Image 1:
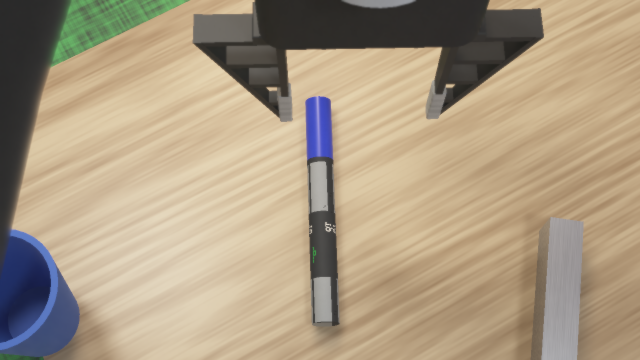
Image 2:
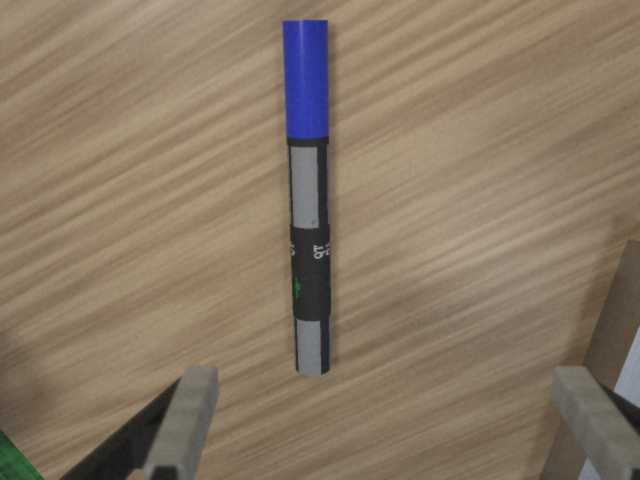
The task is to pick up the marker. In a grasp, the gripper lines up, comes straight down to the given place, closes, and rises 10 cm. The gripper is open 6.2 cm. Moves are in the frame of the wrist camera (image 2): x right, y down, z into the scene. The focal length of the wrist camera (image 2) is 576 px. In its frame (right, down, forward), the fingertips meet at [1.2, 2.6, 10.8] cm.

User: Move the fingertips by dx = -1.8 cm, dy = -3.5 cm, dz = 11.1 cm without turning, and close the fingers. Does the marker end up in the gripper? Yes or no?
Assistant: No

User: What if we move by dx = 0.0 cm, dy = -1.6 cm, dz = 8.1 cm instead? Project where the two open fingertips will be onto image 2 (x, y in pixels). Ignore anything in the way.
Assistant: [262, 271] and [451, 271]

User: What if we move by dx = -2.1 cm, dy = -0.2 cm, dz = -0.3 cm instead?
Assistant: [100, 371] and [440, 372]

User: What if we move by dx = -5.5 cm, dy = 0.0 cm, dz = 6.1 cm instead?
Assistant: [67, 329] and [278, 330]

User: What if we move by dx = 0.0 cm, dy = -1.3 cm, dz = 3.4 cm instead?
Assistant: [243, 294] and [495, 295]

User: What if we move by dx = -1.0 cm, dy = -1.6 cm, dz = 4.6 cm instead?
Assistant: [213, 280] and [445, 280]

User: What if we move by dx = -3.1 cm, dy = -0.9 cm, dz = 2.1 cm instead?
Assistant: [98, 318] and [375, 318]
